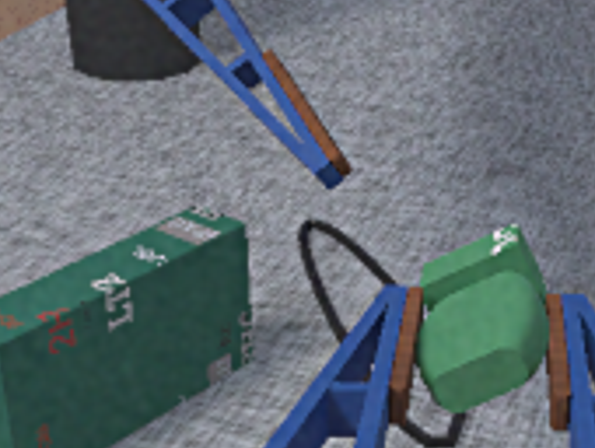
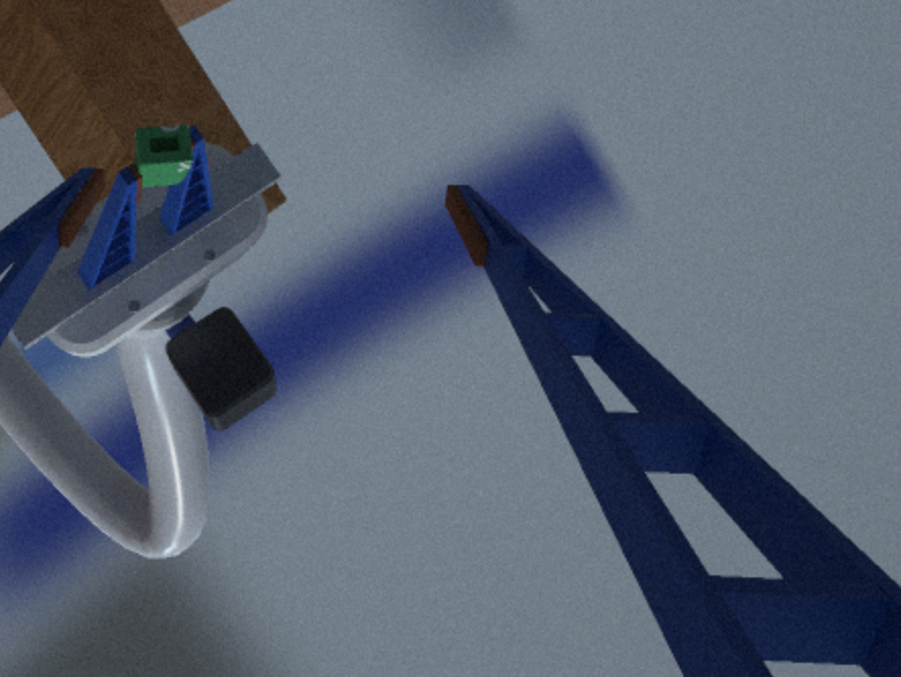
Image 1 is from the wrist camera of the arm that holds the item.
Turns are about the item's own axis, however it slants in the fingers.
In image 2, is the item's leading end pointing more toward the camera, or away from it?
Toward
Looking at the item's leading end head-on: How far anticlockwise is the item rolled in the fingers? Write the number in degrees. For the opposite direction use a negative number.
-28
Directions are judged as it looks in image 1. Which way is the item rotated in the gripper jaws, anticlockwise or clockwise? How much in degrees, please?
Anticlockwise, 28°
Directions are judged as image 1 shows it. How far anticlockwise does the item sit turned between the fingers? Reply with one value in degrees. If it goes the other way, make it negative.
+28
